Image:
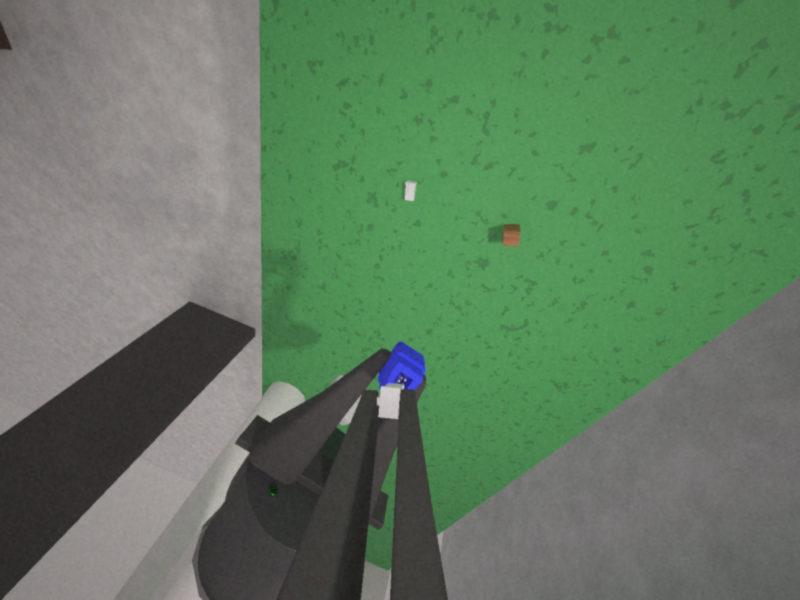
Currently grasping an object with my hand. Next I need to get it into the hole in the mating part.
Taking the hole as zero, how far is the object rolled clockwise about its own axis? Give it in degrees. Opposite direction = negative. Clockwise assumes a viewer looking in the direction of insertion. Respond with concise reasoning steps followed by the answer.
Across its tip, its midline runs from (387, 394) to (403, 395)
Matched to the hole, that would run from (389, 390) to (401, 399)
So it's rolled about 32° counterclockwise
Answer: -32

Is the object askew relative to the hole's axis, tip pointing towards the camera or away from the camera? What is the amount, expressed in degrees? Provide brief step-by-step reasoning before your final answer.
Tip at (395, 394)
10 mm back along its center line: (392, 398)
If it were straight, that would be at (394, 408)
The difference has a component of 8.1 px towards the camera
At about 2.36 px/mm, that's 8.1 / 2.36 = 3.4 mm
Its back end leans asin(3.4 / 10) = 20° that way, so its tip points away from the camera
Answer: 20° away

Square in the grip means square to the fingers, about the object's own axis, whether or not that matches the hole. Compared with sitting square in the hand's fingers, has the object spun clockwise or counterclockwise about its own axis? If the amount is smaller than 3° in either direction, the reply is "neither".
Clockwise

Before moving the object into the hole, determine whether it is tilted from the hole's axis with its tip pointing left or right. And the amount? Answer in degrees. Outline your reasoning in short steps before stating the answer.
Tip at (395, 394)
10 mm back along its center line: (392, 398)
If it were straight, that would be at (394, 408)
The difference has a component of 2.7 px left
At about 2.6 px/mm, that's 2.7 / 2.6 = 1.0 mm
Its back end leans asin(1.0 / 10) = 6° that way, so its tip points right
Answer: 6° right

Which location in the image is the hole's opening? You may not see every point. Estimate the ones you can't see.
(400, 383)

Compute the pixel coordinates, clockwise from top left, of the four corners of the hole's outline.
(400, 371), (413, 380), (401, 396), (388, 387)

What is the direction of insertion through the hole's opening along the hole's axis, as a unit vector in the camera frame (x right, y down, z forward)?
[0.03, -0.21, 0.98]

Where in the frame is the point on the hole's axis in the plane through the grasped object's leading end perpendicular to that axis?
(400, 396)

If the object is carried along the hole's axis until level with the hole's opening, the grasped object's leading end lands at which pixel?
(396, 382)
